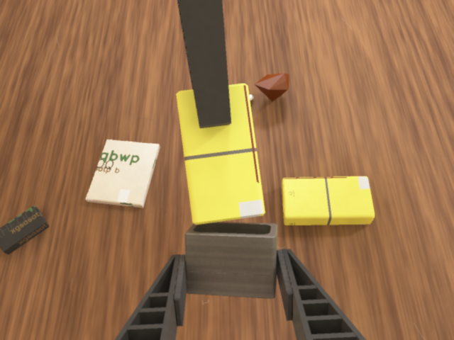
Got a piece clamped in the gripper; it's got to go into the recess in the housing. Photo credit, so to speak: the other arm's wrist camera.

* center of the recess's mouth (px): x=232, y=228
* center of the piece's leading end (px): x=228, y=219
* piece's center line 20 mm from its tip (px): x=222, y=171
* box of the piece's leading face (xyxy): [195, 214, 263, 224]
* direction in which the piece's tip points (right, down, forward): [0.13, 0.99, -0.05]
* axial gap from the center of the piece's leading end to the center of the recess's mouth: 4 mm
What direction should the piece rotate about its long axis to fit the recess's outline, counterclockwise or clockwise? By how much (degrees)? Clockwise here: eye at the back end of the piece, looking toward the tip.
12.7 deg clockwise
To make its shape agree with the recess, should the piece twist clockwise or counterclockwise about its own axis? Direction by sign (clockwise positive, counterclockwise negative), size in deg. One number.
12.7
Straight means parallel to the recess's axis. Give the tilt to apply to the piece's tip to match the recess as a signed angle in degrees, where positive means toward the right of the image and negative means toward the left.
-7.2°
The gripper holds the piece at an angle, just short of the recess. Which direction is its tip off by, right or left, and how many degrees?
Right, 7.2 degrees
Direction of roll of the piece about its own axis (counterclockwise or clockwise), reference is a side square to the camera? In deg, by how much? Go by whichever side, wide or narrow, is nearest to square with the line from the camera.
2.7 deg counterclockwise
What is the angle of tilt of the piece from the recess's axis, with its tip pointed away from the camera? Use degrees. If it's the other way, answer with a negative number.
-10.6
